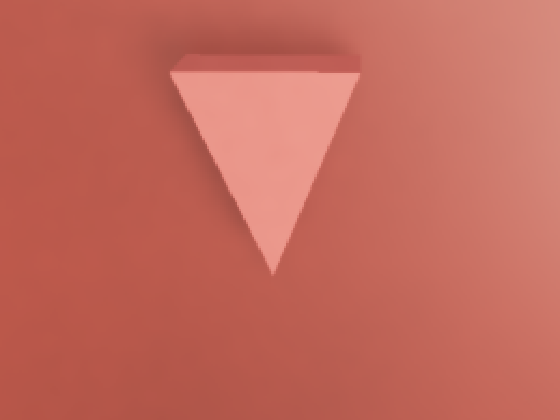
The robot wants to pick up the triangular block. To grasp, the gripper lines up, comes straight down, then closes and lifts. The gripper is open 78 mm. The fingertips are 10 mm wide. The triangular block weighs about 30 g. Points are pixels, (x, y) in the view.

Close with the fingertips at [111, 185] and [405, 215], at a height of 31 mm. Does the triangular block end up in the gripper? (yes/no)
no
